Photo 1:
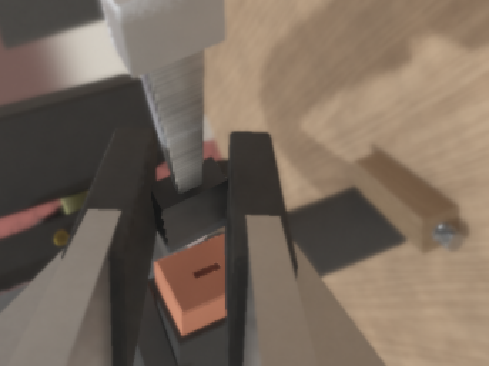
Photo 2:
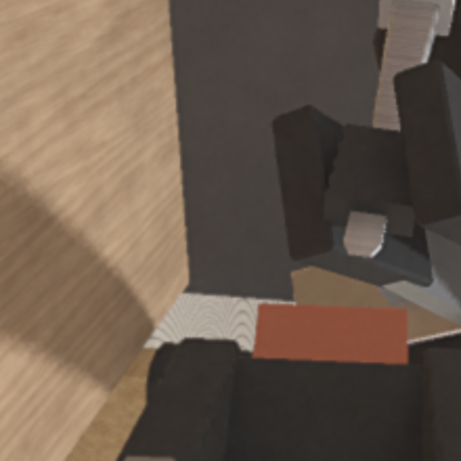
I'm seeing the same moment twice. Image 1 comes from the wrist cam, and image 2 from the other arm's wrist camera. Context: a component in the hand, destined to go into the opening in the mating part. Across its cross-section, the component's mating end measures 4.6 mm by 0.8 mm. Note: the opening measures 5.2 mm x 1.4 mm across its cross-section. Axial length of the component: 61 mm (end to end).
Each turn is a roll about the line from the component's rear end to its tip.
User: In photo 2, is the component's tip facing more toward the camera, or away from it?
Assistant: toward
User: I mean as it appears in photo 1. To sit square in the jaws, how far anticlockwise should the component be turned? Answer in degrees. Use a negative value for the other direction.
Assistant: -29.1
